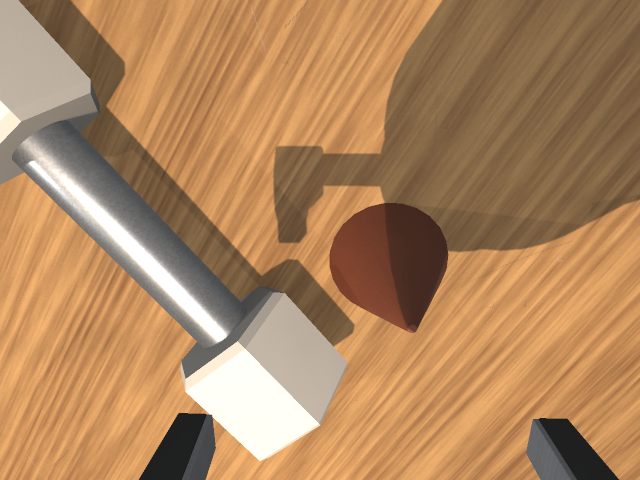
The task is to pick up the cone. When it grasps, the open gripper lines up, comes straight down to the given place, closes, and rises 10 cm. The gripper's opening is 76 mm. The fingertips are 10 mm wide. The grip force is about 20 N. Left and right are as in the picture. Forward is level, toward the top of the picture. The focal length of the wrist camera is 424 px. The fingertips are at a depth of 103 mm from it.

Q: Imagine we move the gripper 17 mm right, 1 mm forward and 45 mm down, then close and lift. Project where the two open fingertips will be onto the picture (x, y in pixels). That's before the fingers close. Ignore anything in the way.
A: (298, 331) and (522, 333)

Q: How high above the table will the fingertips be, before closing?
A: 58 mm

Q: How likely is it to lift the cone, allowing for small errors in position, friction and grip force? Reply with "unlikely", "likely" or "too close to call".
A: too close to call
